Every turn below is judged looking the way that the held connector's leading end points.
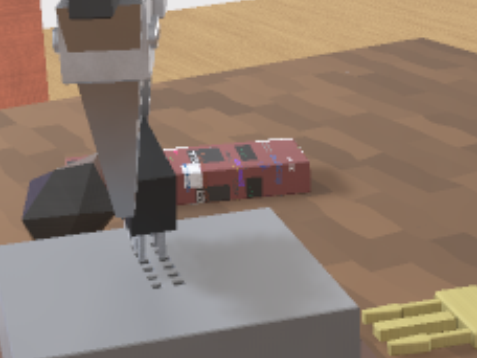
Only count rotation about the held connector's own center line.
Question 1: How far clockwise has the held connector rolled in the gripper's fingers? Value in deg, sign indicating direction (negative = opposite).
-17
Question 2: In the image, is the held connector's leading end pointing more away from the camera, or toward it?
away
